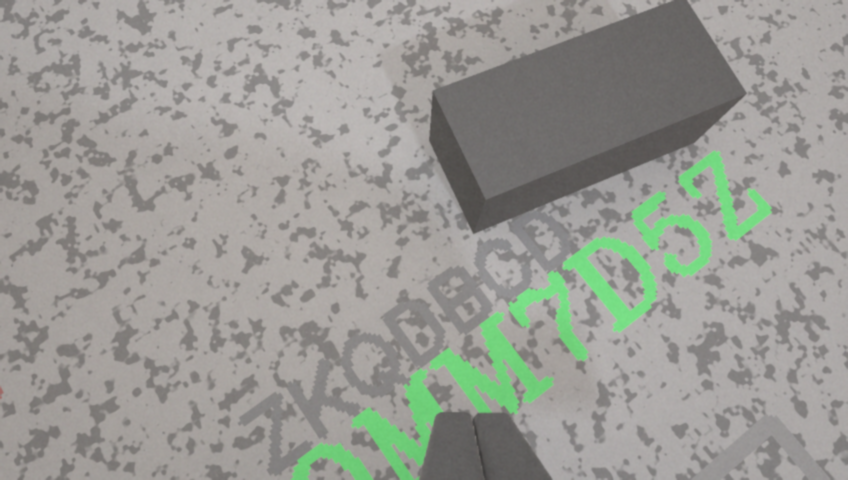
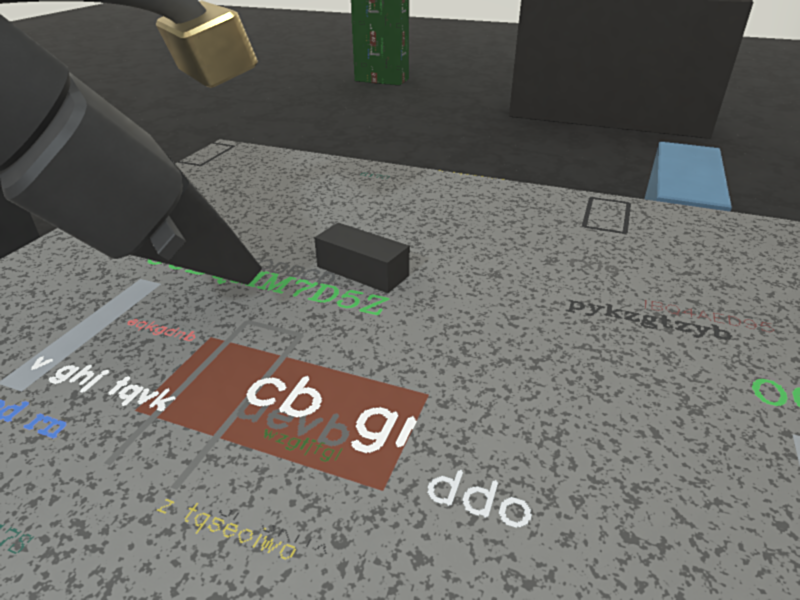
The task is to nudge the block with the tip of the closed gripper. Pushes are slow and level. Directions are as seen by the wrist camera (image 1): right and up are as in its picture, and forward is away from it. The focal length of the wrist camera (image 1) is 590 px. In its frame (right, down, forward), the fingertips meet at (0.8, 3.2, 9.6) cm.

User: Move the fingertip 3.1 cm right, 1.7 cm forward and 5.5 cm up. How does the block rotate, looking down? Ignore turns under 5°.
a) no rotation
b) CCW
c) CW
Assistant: b

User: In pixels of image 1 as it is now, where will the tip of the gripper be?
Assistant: (626, 120)

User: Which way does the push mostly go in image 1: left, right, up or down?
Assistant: up

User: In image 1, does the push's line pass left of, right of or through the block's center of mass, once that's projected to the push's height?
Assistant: Right of it

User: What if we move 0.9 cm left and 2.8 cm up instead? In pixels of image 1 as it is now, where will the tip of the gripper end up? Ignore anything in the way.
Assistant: (415, 269)
